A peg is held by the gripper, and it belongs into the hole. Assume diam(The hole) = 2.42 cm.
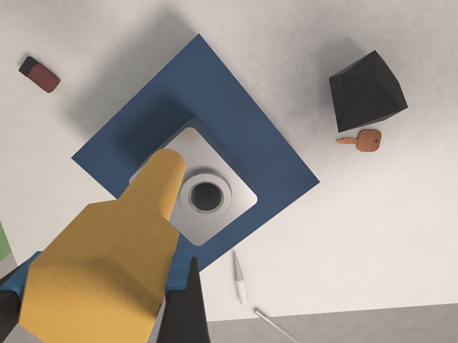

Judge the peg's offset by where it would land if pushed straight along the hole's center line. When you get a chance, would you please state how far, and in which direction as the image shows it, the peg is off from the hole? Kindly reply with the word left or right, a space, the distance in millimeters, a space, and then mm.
left 30.3 mm
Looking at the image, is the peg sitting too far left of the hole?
Yes
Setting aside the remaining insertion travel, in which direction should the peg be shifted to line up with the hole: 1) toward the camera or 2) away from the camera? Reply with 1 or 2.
2
